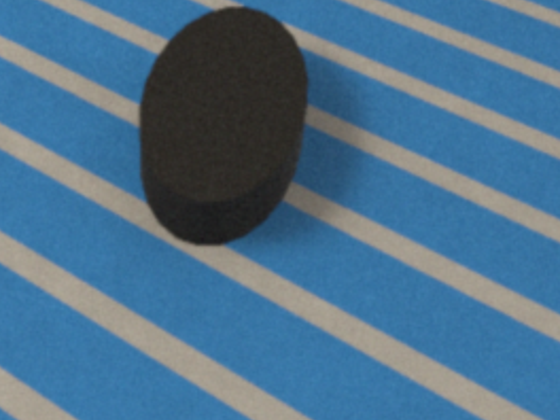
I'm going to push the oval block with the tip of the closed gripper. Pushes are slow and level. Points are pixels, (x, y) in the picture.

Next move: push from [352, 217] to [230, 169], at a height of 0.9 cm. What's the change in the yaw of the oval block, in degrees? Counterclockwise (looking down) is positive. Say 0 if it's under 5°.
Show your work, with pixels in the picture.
In the picture, it goes mostly left.
The center of mass is at [224, 116]. Projected to the push's height, it's at [224, 110].
The push's line passes below the center of mass.
Pushing left, below the center of mass, turns it clockwise.
Answer: -33
